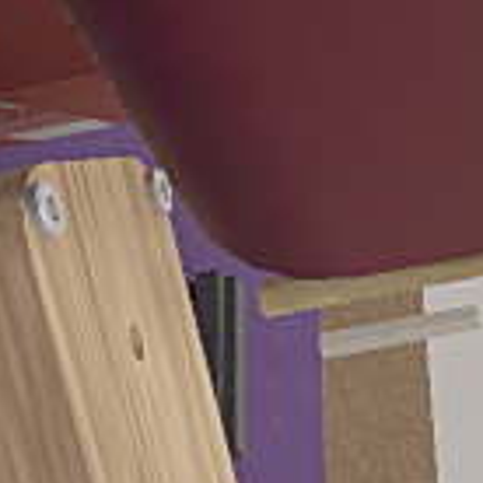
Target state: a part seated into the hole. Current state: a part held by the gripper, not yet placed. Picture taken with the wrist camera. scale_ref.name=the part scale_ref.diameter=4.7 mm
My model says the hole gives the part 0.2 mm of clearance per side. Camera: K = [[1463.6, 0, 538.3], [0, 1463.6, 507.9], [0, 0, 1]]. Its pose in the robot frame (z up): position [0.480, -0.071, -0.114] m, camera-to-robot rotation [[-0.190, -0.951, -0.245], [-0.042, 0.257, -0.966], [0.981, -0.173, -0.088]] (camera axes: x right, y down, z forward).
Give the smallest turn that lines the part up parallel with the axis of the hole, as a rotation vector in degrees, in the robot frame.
[-3, 0, 0]
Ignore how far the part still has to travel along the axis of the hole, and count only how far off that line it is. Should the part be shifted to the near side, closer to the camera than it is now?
No
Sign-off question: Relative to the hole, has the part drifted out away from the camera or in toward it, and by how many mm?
In toward the camera, 2.5 mm
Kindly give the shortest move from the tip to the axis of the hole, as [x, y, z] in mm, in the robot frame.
[-2.5, -2.3, 0.0]
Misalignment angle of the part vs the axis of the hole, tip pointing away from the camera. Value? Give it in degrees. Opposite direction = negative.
-3
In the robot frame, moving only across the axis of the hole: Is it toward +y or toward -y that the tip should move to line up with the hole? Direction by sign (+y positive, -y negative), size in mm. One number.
-2.3
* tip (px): (261, 300)
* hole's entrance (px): (136, 341)
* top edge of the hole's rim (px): (132, 323)
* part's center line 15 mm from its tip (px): (373, 278)
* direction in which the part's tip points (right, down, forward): [-0.98, 0.18, 0.03]
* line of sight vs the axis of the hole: 71 deg
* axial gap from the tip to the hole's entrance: 18.7 mm
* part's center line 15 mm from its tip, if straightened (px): (372, 278)
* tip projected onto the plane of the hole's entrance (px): (126, 326)
